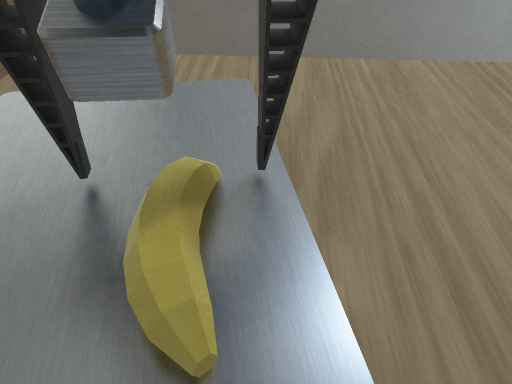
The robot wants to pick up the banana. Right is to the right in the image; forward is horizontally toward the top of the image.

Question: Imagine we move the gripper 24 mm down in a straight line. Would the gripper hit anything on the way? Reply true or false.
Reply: true
